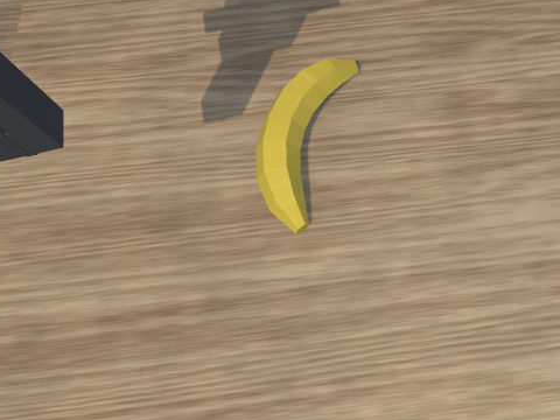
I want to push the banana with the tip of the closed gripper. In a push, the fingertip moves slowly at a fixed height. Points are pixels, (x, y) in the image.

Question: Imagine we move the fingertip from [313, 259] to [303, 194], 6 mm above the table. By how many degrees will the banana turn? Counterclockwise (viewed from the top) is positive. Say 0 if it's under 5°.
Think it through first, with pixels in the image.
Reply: In the image, it goes mostly up.
The center of mass is at [294, 128]. Projected to the push's height, it's at [296, 132].
The push's line passes through the center of mass.
Pushing up, through the center of mass, slides it with almost no turn.
Answer: 0
